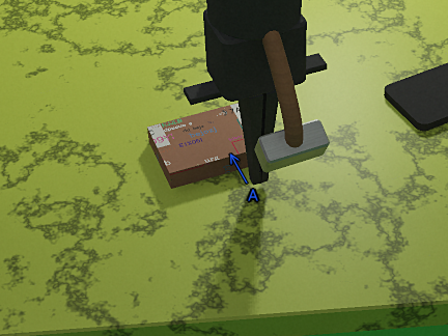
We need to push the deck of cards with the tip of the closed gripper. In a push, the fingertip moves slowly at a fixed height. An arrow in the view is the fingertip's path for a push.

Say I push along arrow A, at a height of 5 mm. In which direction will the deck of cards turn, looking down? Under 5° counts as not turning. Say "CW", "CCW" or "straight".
CCW
